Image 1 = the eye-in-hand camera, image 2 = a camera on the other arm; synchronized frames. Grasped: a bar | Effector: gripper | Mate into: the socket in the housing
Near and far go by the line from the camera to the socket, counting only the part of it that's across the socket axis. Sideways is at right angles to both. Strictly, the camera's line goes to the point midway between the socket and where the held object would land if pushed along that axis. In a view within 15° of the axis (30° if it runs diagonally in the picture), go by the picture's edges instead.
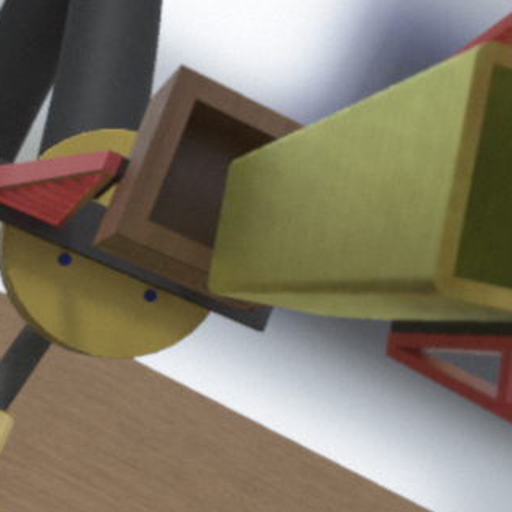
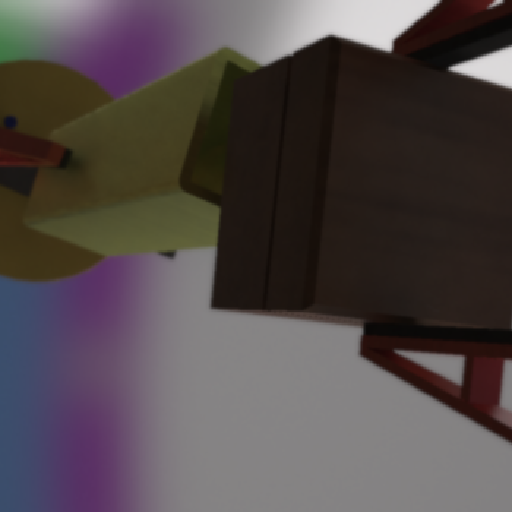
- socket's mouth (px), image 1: [231, 186]
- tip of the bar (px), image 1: [282, 239]
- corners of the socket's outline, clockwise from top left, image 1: [196, 98], [311, 155], [265, 273], [147, 220]
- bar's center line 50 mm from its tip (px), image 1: [370, 225]
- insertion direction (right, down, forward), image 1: [-0.32, -0.03, 0.95]
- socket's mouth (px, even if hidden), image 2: [318, 213]
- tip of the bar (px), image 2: [262, 146]
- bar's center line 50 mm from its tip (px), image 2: [161, 173]
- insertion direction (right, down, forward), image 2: [0.46, 0.05, -0.88]
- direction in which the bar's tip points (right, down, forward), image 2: [0.50, 0.06, -0.86]
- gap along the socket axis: 10.3 mm
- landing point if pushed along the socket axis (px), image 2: [287, 138]
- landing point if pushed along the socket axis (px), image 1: [268, 243]
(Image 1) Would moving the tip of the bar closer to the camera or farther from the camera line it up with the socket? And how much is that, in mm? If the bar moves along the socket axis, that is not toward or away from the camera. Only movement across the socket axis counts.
closer, 3.5 mm
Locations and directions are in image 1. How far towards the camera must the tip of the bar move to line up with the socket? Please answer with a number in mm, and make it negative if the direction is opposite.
3.5
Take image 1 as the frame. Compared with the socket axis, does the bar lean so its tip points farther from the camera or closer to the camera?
farther
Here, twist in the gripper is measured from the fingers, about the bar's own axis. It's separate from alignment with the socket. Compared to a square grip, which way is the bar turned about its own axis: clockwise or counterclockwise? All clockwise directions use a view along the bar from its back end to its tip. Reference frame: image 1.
clockwise
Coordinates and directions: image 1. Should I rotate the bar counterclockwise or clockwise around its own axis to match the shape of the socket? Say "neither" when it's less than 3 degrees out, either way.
clockwise
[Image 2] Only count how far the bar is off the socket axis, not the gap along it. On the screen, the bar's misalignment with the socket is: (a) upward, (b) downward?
(a) upward
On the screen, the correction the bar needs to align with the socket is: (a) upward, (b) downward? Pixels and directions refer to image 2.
(b) downward
